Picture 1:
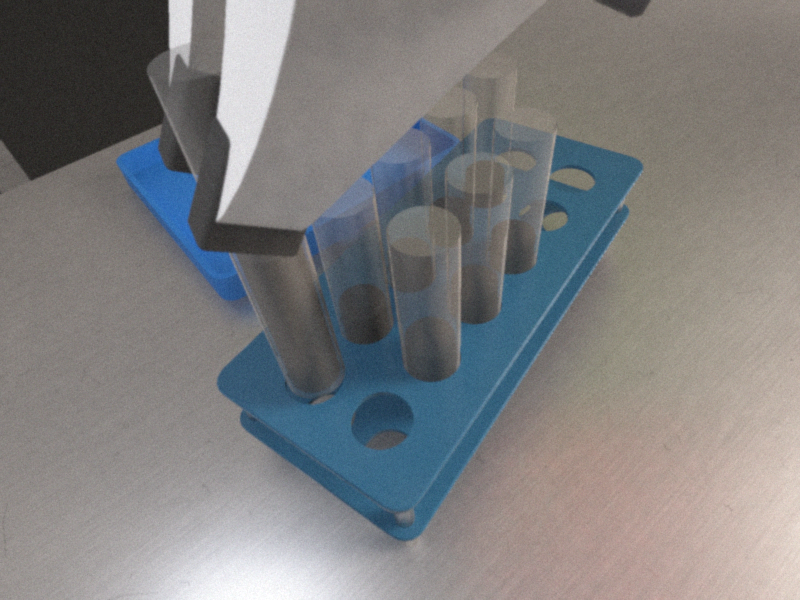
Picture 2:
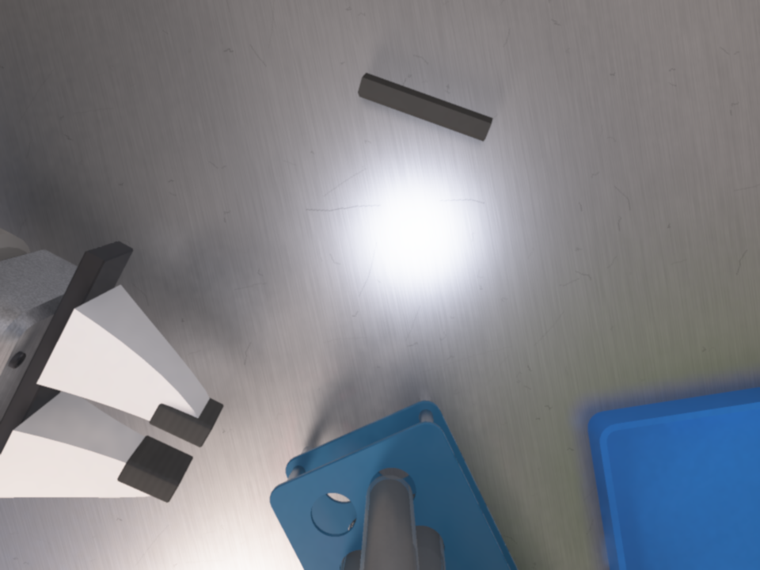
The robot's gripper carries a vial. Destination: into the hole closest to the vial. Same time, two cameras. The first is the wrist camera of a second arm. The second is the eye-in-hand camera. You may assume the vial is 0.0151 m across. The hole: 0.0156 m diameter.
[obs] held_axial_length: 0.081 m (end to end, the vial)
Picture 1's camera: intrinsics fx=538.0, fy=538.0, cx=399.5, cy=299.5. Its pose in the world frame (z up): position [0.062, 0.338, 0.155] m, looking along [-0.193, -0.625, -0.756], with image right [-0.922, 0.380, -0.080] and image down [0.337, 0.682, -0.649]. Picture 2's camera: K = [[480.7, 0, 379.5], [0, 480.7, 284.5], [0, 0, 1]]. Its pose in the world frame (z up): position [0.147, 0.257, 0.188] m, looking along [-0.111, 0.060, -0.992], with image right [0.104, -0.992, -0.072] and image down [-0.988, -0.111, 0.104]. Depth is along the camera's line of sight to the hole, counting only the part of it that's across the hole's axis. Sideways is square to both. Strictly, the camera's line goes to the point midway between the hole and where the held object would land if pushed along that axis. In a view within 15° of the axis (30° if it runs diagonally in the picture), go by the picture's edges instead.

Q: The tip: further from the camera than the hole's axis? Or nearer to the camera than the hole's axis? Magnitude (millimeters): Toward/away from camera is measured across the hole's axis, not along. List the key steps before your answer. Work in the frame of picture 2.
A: Picture 2: tip at [389, 494], hole at [392, 490]
Picture 1: tip at [316, 375], hole at [314, 378]
Let g be the gap along the axis, d the offset away from picture 2's camera, and s the offset to the right in picture 2
s ≈ -0.8 mm
In picture 2 it looks 1.5 mm out along the axis: 0.49 g + 0.87 d = 1.5
In picture 1 it looks 0.4 mm out along the axis: 0.57 g + 0.01 d + 0.82 s = 0.4
Solving: g = 1.8 mm, d = 0.7 mm
=> further, 0.7 mm

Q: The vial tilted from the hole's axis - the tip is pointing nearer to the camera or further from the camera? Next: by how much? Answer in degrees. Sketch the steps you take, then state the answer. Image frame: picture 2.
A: If it were straight, the vial would be seen about 30° from end-on
It's seen about 30° from end-on
Its tail end leans 30 - 30 = 0°
=> 0°

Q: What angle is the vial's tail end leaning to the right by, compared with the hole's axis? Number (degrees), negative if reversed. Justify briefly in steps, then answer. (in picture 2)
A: Tip at [389, 494]
30 mm back along its center line: [389, 555]
If it were straight, that would be at [383, 555]
The difference has a component of 6.0 px to the right
At about 3.76 px/mm, that's 6.0 / 3.76 = 1.6 mm
Its tail end leans asin(1.6 / 30) = 3° that way, so its tip points to the left
=> 3
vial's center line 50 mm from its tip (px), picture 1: [260, 223]
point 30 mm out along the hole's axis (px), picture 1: [287, 304]
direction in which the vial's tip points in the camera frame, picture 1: [0.11, 0.68, 0.72]
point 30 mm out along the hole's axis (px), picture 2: [387, 548]
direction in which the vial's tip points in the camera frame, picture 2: [0.02, -0.10, 0.99]
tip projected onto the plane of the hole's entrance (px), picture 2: [389, 491]
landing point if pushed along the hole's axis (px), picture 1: [318, 379]

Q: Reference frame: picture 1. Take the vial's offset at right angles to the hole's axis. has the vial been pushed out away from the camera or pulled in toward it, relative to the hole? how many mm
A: pulled in toward the camera, 0.8 mm

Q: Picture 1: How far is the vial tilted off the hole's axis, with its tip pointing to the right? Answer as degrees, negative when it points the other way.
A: 0
